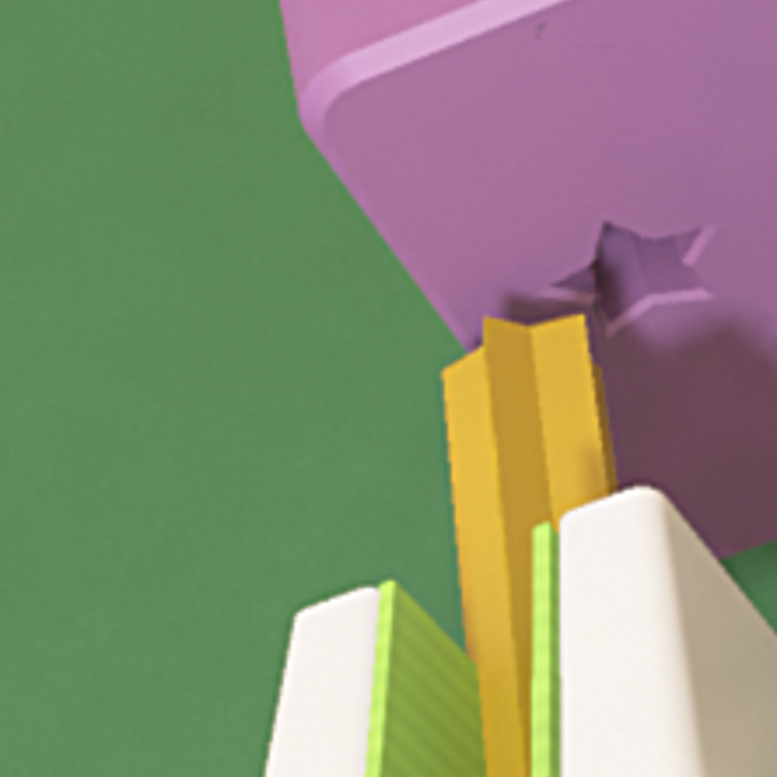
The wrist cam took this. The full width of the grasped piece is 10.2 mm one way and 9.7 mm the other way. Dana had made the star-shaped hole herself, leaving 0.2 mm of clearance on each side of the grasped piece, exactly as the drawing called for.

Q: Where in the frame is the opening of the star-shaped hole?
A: (636, 276)
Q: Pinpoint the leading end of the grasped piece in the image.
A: (524, 346)
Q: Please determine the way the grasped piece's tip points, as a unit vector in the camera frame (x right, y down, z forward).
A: [-0.11, -0.77, 0.63]
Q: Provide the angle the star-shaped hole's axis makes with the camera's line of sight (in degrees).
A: 54°
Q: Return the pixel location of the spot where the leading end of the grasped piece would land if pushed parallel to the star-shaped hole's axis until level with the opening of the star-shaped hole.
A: (513, 302)
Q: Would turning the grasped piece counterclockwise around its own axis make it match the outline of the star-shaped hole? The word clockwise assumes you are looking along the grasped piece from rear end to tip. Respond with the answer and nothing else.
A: No
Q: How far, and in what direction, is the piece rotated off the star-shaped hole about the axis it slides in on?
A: 10 degrees counterclockwise
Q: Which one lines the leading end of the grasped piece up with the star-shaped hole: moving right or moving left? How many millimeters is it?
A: Right, 8.1 mm
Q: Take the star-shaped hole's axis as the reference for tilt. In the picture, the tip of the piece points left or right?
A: right
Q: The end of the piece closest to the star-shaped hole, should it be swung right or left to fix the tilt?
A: It should be swung left.
